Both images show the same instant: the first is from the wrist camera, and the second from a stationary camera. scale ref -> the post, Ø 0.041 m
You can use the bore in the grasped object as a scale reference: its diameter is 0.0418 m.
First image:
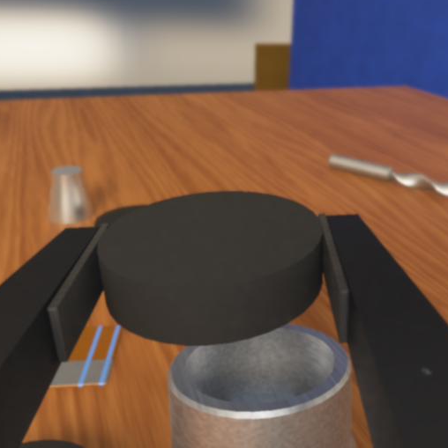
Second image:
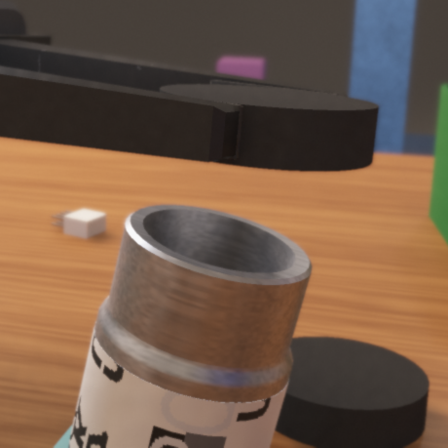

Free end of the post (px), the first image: [260, 360]
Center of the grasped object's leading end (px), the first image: [217, 280]
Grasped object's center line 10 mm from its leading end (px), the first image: [214, 239]
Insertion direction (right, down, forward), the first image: [0.01, 0.98, 0.18]
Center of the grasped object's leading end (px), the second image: [261, 151]
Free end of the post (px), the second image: [218, 238]
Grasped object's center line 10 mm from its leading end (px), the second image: [266, 106]
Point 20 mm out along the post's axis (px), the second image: [241, 151]
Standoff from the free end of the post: 19 mm
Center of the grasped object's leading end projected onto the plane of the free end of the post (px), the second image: [240, 232]
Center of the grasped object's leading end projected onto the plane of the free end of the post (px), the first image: [221, 361]

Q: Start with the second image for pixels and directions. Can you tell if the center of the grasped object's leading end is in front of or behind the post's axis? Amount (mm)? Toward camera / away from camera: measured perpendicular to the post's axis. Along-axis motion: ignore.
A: 8 mm behind

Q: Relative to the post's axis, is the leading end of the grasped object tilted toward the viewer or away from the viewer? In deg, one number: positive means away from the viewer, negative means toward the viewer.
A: -5

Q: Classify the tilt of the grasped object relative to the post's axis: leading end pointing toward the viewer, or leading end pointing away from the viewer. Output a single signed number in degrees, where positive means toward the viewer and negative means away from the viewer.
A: 5

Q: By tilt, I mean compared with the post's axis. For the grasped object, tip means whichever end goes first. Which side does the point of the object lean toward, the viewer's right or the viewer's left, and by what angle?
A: The viewer's right, 9°

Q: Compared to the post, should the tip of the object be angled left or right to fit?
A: Left.
